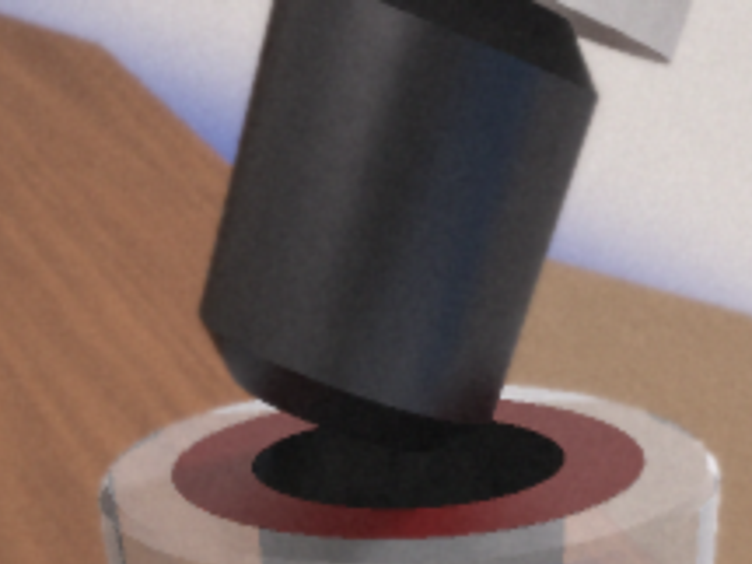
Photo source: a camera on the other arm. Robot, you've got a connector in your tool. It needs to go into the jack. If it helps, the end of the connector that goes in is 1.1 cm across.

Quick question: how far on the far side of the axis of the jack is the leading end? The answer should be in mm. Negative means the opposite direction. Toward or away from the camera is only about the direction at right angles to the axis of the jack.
1.0
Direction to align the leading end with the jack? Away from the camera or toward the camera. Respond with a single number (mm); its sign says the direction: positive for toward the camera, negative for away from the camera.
1.0
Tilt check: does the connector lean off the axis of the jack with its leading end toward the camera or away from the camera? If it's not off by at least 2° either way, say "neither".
toward
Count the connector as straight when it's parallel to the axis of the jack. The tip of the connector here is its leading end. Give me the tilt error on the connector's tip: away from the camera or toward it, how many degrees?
Toward the camera, 5°
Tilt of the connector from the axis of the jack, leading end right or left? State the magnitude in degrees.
left, 21°
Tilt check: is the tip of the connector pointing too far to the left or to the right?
left
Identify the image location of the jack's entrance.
[408, 460]
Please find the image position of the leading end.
[334, 411]
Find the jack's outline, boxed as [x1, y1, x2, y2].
[252, 417, 564, 510]
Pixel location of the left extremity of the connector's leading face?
[231, 375]
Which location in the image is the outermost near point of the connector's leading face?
[337, 433]
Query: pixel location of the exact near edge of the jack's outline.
[414, 510]
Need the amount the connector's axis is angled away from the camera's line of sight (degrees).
80°
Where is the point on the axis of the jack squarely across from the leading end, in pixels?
[406, 416]
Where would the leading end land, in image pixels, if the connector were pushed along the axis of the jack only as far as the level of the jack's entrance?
[337, 455]
